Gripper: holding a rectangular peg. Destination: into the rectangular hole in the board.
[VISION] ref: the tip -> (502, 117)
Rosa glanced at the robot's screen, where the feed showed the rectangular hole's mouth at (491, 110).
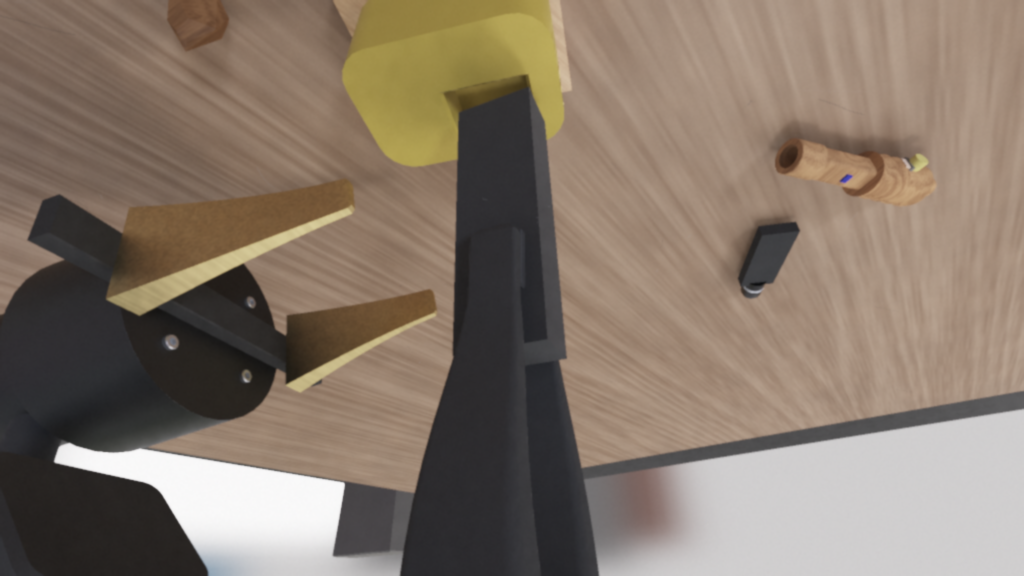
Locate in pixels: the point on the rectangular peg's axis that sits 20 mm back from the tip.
(504, 170)

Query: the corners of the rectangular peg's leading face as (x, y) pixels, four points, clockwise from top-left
(458, 112), (528, 86), (545, 121), (479, 144)

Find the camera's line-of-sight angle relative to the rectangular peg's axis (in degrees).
43

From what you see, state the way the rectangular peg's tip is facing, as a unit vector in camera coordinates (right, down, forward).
[-0.03, -0.89, 0.46]

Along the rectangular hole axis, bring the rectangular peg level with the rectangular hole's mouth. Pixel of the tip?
(502, 103)

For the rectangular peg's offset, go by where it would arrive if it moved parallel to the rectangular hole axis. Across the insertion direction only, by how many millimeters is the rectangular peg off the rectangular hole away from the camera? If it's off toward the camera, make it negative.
-2.4 mm

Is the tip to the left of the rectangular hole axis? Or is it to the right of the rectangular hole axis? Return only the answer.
right

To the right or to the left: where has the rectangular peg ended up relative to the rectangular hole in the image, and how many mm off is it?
To the right, 3.4 mm

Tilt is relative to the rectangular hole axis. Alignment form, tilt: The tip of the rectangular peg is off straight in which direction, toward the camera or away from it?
The tip is off straight by 6° toward the camera.

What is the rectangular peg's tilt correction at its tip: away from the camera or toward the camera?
The tip needs 6° away from the camera.

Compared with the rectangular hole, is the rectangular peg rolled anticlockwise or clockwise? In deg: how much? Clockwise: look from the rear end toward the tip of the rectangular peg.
10° anticlockwise

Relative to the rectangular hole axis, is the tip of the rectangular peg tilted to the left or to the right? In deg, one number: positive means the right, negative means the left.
-1
